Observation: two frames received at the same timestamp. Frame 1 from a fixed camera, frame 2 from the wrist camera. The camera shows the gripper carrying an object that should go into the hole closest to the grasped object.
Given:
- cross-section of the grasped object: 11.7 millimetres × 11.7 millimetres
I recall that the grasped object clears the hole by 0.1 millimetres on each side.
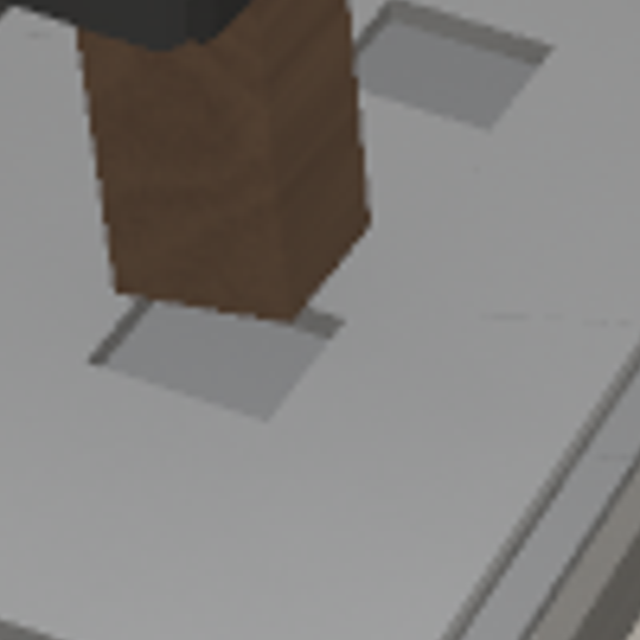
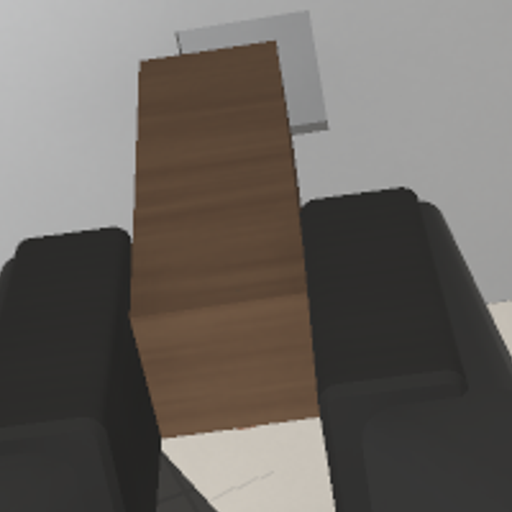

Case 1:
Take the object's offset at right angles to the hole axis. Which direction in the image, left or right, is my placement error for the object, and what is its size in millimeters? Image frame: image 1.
Right, 1.3 mm

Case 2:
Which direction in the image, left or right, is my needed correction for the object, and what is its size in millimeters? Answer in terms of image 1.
Left, 1.3 mm

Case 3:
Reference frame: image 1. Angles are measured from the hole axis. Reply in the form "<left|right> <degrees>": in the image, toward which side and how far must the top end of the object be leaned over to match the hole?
right 9

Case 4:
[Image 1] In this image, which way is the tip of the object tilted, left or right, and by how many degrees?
Right, 9 degrees

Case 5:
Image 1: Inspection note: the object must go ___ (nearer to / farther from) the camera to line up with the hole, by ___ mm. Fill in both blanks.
Nearer to, 2.8 mm

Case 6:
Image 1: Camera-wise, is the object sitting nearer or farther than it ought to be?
farther

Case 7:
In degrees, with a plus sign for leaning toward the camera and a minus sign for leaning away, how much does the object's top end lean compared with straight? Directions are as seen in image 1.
-3°

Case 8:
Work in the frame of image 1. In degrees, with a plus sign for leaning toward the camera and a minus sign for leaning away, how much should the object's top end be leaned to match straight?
+3°

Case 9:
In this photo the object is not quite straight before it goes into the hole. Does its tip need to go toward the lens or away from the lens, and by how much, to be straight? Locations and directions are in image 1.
Away from the lens, 3°
